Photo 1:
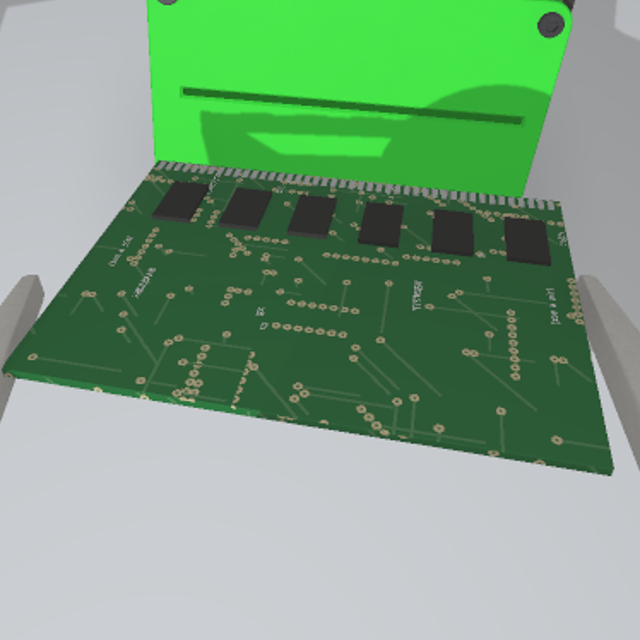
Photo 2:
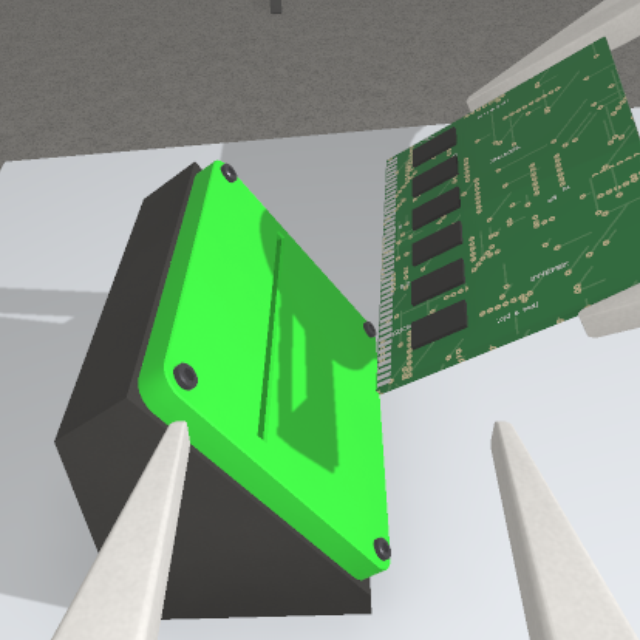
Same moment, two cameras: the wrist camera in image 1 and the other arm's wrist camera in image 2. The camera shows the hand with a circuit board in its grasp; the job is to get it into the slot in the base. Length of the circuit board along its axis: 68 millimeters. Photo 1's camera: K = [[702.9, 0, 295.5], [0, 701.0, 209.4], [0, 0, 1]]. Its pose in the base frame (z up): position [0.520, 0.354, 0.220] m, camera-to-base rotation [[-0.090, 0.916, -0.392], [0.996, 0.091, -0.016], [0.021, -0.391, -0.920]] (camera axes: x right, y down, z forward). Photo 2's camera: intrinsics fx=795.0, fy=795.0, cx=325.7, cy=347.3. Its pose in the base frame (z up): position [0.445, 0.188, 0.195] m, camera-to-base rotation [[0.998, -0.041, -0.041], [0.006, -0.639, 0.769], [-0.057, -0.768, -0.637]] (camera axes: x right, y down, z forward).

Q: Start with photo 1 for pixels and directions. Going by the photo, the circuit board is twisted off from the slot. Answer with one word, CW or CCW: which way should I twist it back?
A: CW
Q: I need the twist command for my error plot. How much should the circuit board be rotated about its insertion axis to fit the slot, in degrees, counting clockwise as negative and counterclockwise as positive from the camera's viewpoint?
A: -3.8°
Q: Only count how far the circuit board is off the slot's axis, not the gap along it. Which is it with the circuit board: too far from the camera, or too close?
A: Too far from the camera, 1.6 mm.
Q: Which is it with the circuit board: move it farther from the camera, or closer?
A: Move it closer to the camera, 1.6 mm.
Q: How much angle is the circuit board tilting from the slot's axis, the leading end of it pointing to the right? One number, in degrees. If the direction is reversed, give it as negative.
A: 7.9
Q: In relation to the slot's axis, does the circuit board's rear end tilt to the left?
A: Yes
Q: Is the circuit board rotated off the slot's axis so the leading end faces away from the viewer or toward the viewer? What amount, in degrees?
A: 0.7 deg away
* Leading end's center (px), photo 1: [349, 182]
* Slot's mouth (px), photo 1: [351, 107]
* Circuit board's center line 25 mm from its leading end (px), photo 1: [331, 247]
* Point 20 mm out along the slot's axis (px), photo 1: [351, 142]
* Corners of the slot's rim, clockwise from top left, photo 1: [188, 89], [516, 118], [514, 125], [188, 96]
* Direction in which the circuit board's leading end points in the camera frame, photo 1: [0.20, -0.54, 0.82]
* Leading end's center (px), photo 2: [383, 261]
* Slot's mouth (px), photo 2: [273, 320]
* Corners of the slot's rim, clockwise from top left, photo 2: [278, 235], [283, 240], [265, 434], [260, 429]
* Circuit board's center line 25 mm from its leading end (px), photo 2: [467, 219]
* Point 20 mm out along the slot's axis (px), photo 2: [331, 285]
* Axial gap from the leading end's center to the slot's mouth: 35.8 mm
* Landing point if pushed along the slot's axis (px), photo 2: [276, 325]
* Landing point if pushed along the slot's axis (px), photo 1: [349, 112]
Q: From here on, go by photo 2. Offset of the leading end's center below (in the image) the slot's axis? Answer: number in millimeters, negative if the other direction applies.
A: 1.6
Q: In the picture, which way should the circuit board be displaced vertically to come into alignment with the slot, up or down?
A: Up
